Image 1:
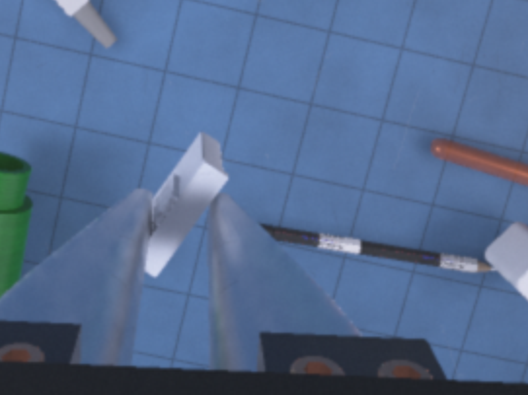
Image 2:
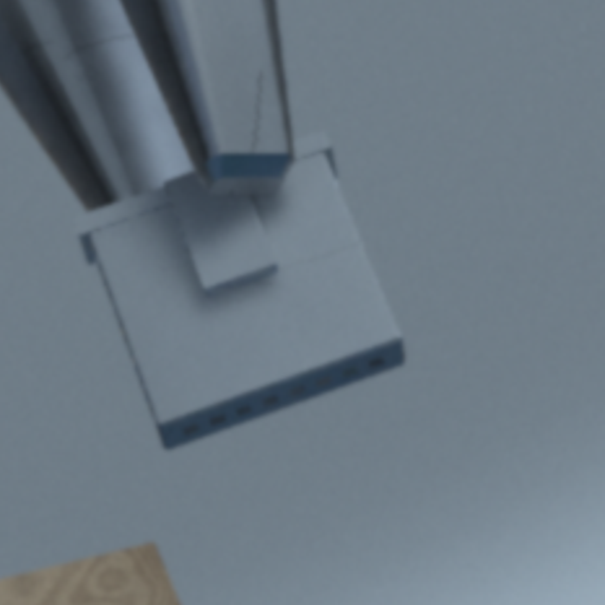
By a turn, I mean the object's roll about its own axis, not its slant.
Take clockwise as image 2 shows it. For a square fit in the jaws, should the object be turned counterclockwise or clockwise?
clockwise
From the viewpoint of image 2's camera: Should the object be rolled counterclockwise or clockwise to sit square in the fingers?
clockwise
